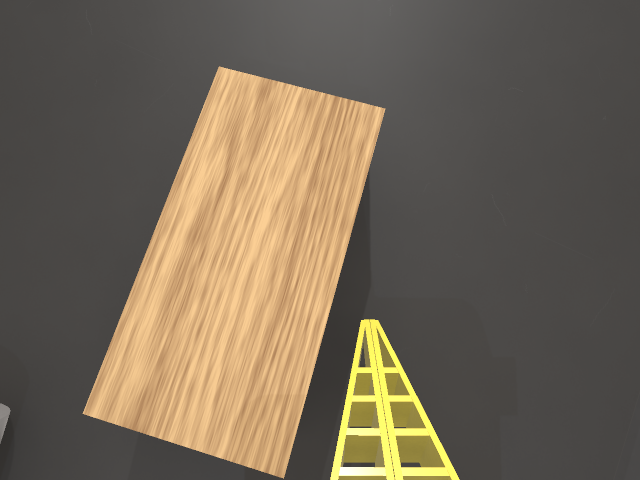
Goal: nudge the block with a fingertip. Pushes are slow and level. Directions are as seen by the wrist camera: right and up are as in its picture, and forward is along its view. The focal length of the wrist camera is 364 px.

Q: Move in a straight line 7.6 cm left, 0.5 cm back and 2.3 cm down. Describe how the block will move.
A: It slides, and turns clockwise by about 35° (seen from above).

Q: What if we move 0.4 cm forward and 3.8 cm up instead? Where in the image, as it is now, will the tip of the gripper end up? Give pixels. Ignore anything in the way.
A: [367, 231]

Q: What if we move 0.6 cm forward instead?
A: [366, 324]
